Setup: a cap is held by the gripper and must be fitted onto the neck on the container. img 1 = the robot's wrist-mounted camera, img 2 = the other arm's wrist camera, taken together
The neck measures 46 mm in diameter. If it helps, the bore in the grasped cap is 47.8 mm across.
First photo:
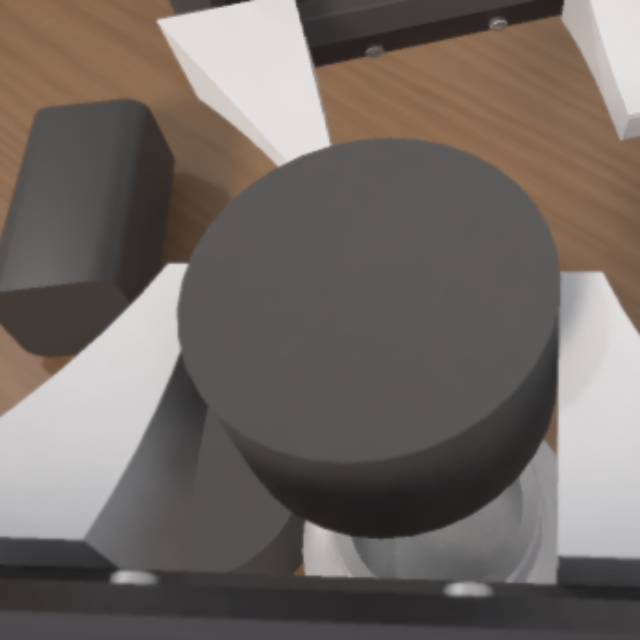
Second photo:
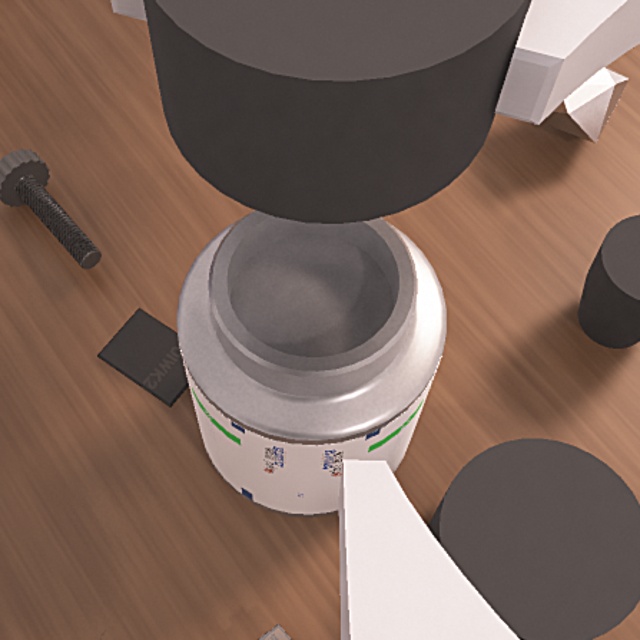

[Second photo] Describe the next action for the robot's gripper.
Shift the cap 0.7 mm left. Then guide it straight on.
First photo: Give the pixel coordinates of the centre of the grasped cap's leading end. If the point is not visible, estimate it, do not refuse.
(397, 376)
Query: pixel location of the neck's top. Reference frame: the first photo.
(435, 503)
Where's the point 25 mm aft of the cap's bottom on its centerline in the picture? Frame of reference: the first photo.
(374, 294)
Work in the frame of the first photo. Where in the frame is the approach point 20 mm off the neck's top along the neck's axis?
(426, 468)
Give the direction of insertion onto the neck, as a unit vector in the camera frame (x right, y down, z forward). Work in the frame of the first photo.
[0.02, 0.62, 0.79]
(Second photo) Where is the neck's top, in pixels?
(312, 279)
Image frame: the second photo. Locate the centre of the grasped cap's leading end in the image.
(327, 84)
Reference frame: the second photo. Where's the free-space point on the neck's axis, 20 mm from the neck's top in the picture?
(315, 227)
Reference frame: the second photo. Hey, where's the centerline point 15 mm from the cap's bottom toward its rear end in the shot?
(332, 8)
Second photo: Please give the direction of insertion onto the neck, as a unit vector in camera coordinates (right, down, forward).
[0.03, 0.40, 0.92]
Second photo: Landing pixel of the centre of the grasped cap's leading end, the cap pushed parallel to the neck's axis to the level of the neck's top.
(315, 279)
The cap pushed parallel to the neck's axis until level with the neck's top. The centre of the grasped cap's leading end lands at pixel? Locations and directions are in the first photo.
(432, 504)
